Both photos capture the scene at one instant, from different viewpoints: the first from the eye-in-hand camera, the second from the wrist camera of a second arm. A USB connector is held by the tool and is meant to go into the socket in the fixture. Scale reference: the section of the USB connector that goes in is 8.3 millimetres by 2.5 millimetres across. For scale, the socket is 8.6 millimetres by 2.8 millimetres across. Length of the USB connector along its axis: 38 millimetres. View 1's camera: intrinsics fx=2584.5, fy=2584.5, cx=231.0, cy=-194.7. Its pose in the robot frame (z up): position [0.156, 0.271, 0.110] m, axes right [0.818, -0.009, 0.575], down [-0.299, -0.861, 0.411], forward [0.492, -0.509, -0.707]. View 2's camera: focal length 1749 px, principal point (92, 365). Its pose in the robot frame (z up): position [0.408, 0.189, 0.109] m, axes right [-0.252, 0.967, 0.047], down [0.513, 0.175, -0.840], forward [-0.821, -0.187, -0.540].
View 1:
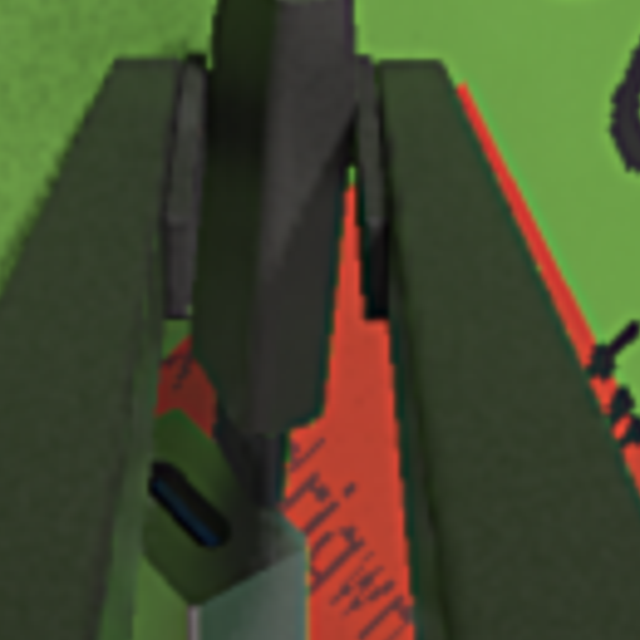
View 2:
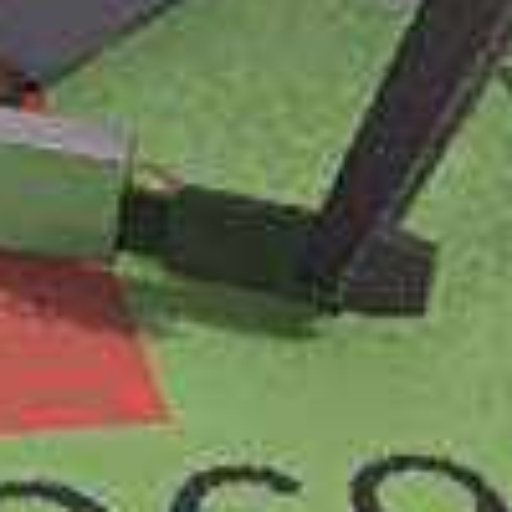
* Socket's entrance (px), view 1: (184, 503)
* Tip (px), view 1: (248, 466)
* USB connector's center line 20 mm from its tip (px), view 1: (270, 215)
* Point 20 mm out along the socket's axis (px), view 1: (178, 260)
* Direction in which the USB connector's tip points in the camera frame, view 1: [-0.06, 0.88, 0.46]
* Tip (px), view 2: (118, 216)
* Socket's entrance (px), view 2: (126, 197)
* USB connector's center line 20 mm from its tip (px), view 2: (280, 249)
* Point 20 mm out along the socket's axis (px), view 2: (287, 223)
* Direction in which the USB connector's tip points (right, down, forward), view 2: [-0.94, -0.22, 0.26]
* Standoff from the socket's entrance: 0.3 mm
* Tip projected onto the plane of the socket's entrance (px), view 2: (116, 215)
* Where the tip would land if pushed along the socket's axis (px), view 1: (248, 470)
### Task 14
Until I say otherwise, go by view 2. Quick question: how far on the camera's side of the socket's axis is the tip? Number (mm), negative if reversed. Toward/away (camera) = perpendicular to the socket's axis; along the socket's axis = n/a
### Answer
4.4
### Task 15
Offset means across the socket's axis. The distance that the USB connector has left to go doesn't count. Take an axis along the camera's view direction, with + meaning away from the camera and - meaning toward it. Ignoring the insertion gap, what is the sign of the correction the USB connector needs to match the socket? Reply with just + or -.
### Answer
+
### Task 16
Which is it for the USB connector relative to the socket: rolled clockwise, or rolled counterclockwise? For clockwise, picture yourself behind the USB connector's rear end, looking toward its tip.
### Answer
Clockwise
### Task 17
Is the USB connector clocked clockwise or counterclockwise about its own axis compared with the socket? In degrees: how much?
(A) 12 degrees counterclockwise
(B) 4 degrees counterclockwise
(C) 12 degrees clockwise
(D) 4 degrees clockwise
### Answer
C
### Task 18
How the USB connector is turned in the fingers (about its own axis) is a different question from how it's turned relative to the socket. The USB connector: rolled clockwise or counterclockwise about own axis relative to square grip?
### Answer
Counterclockwise
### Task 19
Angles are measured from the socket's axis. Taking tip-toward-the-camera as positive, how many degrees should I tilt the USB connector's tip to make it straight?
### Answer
5 degrees
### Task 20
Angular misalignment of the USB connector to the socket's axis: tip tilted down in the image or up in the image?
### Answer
Up
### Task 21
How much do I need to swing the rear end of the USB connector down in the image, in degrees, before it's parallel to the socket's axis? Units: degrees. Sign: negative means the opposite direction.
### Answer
-2
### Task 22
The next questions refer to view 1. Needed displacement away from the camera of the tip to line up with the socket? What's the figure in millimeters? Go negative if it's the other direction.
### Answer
-2.8
